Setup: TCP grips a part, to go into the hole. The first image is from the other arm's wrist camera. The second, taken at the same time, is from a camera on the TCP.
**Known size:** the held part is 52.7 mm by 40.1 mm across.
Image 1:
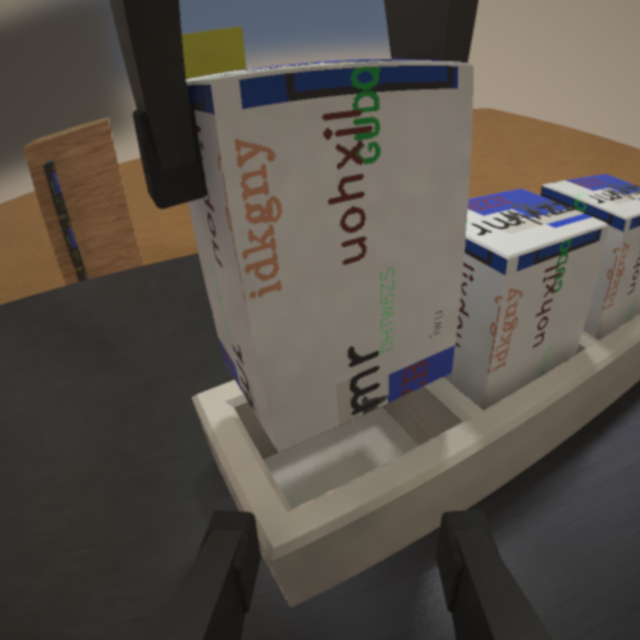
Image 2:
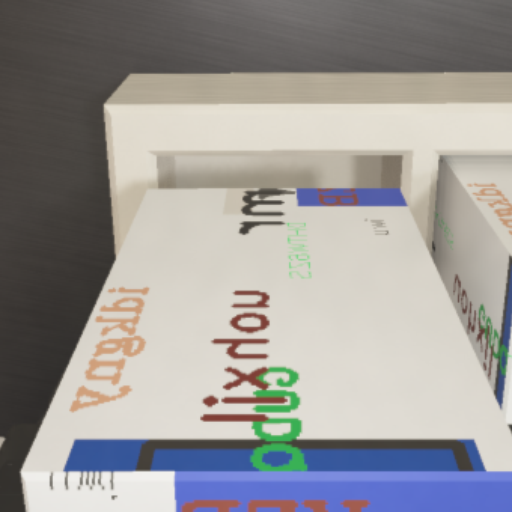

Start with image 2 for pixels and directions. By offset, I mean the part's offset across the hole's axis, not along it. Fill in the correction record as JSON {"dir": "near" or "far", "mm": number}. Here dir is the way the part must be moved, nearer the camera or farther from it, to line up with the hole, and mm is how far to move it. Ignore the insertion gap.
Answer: {"dir": "far", "mm": 2}
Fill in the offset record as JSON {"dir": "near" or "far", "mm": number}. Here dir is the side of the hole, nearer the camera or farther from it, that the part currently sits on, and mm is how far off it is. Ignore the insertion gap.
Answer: {"dir": "near", "mm": 2}
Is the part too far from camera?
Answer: No
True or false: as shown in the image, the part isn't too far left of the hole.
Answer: False
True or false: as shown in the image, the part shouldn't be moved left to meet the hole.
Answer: True
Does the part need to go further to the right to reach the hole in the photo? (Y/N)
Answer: Y
